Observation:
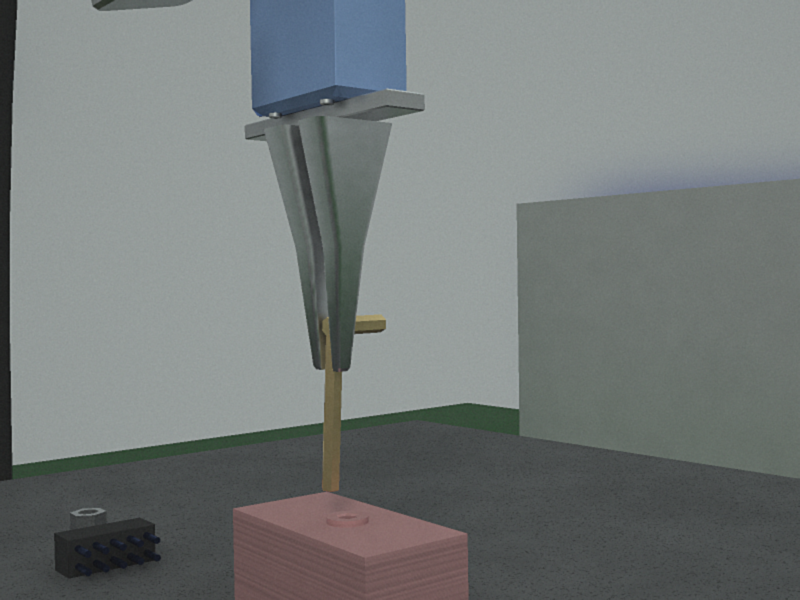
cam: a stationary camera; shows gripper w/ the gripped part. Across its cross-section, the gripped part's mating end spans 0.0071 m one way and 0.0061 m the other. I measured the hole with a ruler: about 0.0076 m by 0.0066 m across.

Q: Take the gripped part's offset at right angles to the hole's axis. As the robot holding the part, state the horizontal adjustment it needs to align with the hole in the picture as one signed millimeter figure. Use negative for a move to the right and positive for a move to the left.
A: -6.2 mm
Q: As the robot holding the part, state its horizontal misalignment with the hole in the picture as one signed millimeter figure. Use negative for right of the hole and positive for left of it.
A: +6.2 mm
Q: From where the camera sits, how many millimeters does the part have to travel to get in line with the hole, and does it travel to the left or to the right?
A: 6.2 mm, to the right
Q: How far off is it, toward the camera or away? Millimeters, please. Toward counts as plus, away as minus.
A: -7.1 mm
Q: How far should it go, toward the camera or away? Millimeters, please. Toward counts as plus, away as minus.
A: +7.1 mm
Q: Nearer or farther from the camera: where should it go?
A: nearer
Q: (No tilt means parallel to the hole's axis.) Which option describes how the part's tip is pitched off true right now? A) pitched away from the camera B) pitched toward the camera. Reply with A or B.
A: A
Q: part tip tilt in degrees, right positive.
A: -3
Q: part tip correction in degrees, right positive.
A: 3
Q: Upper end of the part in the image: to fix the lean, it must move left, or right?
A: left
